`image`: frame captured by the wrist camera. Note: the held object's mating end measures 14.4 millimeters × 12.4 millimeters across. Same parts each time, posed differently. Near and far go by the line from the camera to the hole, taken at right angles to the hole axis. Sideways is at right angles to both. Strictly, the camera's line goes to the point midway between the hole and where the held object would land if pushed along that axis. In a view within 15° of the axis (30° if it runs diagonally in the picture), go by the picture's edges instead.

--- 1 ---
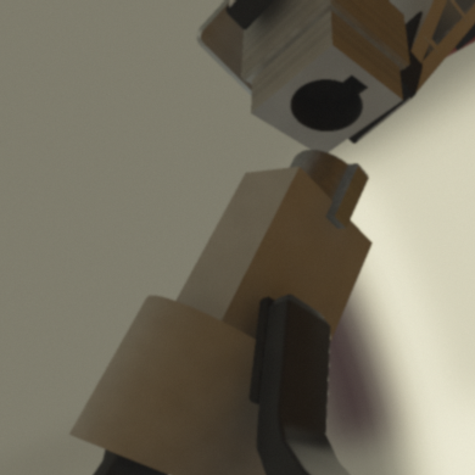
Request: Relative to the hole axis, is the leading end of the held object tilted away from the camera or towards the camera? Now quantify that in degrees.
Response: 6 degrees towards

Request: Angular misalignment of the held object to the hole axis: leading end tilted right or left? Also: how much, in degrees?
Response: 24 degrees right

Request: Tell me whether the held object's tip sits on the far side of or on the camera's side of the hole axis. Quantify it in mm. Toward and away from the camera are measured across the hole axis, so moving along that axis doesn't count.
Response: 2 mm to the camera's side
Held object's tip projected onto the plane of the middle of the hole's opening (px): (325, 97)

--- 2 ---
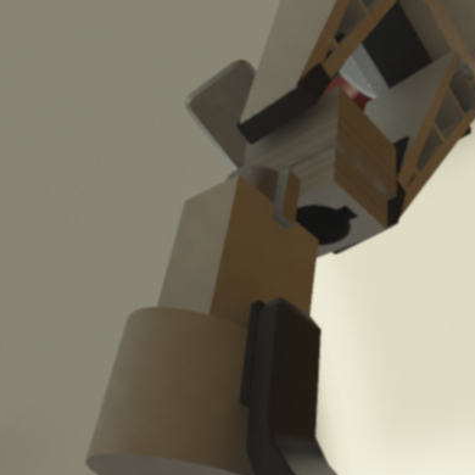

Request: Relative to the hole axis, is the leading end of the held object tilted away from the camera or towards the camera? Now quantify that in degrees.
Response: 0 degrees

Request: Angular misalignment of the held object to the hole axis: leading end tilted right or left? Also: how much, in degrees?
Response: 3 degrees right

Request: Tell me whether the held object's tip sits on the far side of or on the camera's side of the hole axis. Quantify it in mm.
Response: 12 mm to the camera's side
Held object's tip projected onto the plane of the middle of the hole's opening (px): (261, 178)

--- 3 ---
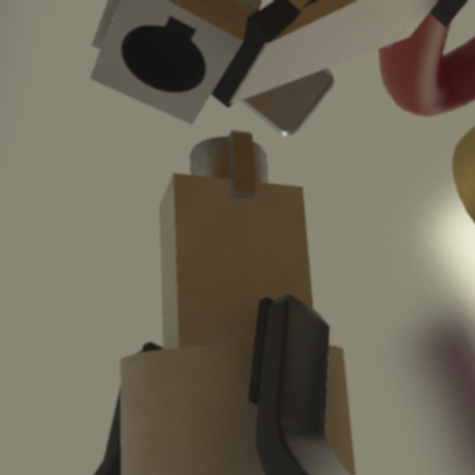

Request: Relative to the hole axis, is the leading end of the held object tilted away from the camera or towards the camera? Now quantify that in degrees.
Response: 14 degrees towards

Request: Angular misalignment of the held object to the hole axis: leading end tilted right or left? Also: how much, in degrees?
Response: 12 degrees left

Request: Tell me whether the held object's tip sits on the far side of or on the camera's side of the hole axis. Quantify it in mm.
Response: 4 mm to the far side
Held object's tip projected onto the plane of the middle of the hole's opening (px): (237, 100)

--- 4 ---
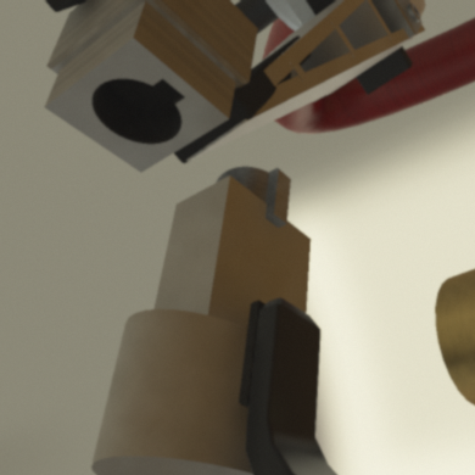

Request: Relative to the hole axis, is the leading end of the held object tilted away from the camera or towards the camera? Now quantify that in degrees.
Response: 1 degree away

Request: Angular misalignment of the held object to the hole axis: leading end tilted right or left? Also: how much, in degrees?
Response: 0 degrees

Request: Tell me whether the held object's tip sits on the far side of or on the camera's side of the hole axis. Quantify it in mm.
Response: 11 mm to the far side
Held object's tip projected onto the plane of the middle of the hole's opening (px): (251, 187)

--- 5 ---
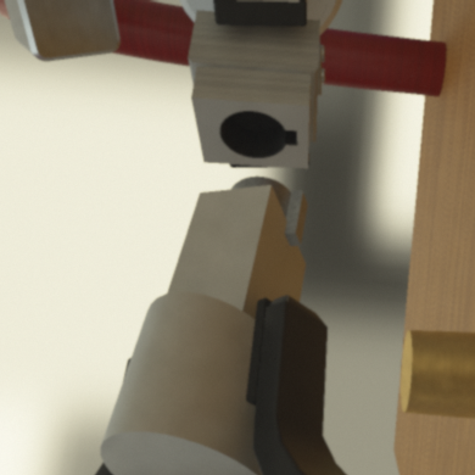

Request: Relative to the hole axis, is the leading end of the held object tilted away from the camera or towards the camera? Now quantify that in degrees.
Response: 6 degrees away

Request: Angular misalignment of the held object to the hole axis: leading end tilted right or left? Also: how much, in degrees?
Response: 6 degrees right

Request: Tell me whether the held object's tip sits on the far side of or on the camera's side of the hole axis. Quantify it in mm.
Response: 3 mm to the camera's side
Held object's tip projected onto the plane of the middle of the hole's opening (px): (269, 128)

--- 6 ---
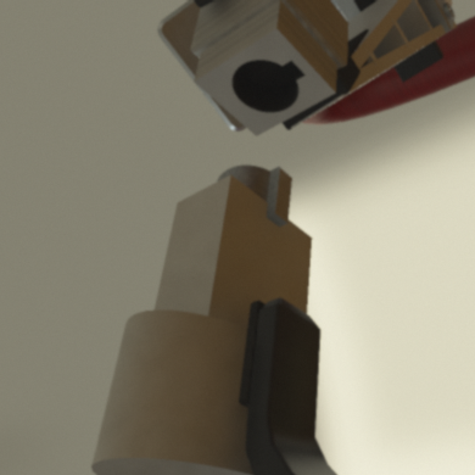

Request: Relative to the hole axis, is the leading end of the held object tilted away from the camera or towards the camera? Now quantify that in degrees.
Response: 0 degrees

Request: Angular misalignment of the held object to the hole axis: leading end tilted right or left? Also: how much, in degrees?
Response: 0 degrees

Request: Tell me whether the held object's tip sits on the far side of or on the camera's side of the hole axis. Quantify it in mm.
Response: 0 mm
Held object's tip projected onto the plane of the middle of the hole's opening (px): (265, 87)

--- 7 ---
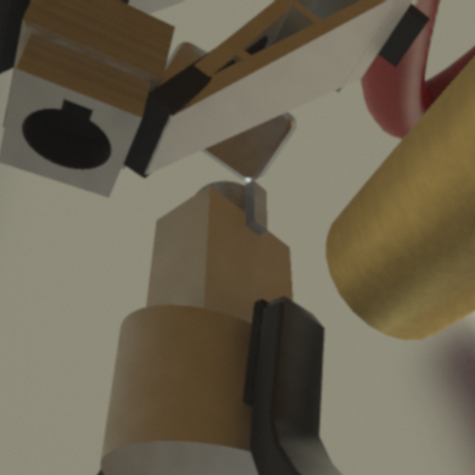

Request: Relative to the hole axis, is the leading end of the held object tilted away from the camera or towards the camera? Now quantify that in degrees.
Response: 6 degrees away

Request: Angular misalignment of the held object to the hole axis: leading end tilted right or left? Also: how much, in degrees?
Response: 3 degrees left

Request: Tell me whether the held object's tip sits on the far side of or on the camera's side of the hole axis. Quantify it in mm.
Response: 5 mm to the far side
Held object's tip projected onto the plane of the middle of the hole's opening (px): (227, 200)

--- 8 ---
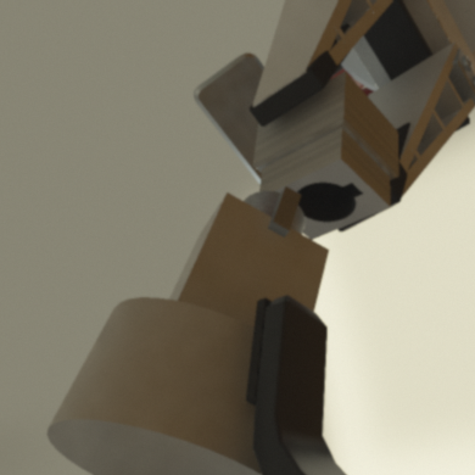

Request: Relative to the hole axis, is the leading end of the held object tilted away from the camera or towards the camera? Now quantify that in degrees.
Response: 11 degrees away

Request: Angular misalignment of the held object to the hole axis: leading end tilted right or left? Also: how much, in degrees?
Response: 8 degrees right

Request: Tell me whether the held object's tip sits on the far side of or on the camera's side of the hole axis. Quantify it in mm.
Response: 10 mm to the camera's side
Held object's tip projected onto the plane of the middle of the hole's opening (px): (279, 164)
